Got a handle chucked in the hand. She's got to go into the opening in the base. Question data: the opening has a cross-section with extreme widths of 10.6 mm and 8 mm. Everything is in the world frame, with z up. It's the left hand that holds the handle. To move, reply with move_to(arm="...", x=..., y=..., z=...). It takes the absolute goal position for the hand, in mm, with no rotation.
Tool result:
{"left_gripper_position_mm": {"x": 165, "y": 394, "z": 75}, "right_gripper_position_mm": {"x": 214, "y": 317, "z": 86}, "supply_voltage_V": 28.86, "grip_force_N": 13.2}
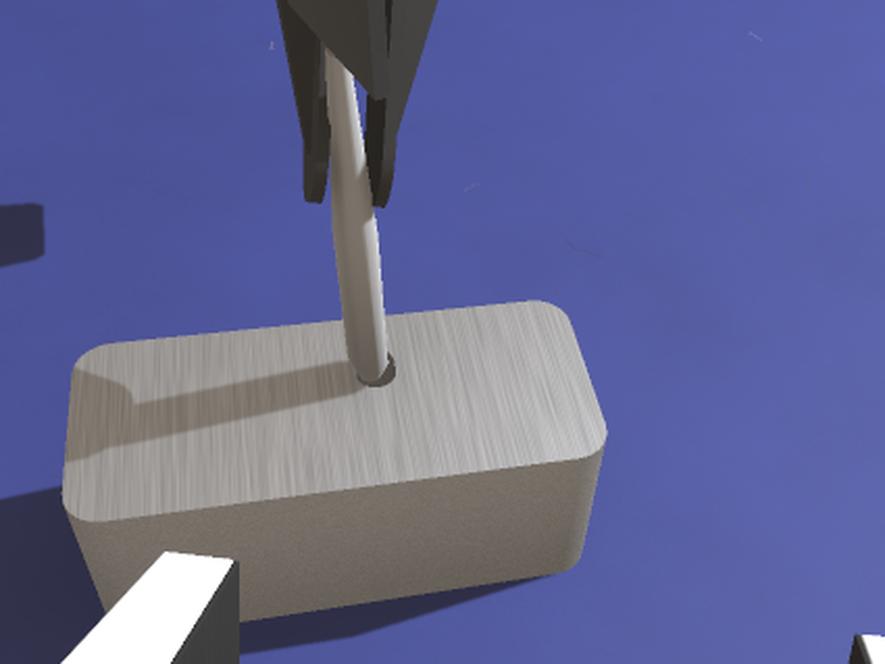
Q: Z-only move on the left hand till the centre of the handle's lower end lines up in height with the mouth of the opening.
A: move_to(arm="left", x=165, y=394, z=75)
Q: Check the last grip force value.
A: 13.2 N
